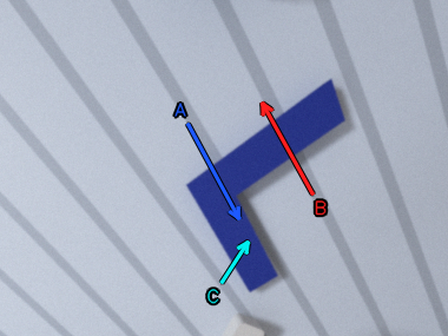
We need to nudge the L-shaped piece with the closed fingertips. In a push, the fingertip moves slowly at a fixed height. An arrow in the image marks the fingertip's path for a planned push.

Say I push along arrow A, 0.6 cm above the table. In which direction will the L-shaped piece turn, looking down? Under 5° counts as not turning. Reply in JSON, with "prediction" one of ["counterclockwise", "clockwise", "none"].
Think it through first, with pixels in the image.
The push goes from (188, 124) to (238, 218).
In the image, it goes mostly down.
The center of mass is at (252, 194).
The push's line passes left of the center of mass.
Pushing down, left of the center of mass, turns it counterclockwise.
Answer: {"prediction": "counterclockwise"}
